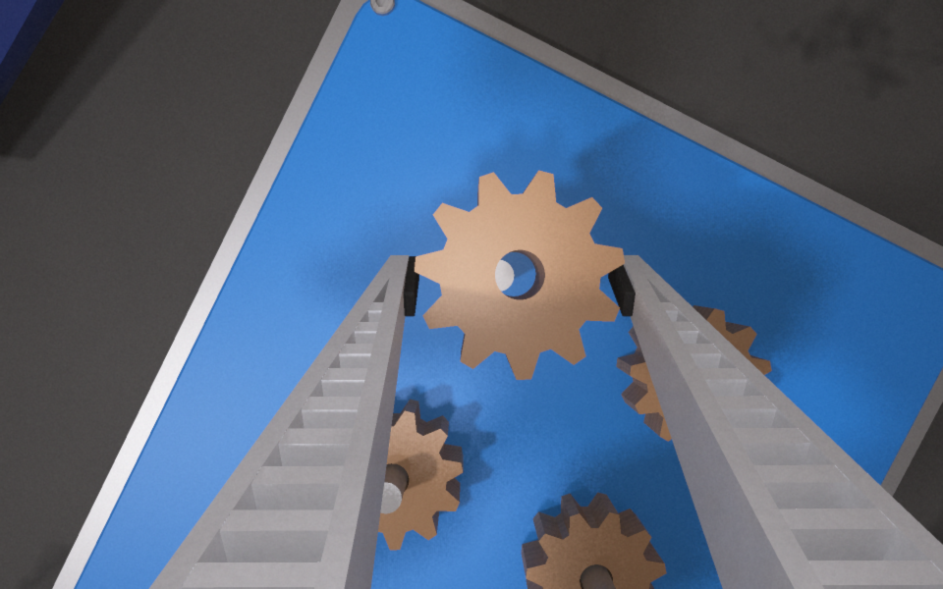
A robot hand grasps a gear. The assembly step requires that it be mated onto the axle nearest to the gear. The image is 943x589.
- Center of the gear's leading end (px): x=513, y=274
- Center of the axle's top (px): x=498, y=275
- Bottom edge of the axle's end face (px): x=498, y=291
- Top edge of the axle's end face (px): x=498, y=259
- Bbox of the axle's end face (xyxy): [482, 259, 513, 291]
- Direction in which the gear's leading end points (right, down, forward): [-0.01, -0.04, 1.00]
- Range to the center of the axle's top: 15.9 cm

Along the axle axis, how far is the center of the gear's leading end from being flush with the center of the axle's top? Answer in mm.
Hard to tell from nearly end-on: probably 17 to 34 mm. A side view would help.
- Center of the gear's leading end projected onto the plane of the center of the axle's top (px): x=505, y=273
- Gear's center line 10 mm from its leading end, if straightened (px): x=517, y=274

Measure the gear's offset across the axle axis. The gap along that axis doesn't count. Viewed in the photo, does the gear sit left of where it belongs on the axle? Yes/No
No

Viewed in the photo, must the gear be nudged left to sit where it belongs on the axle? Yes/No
Yes
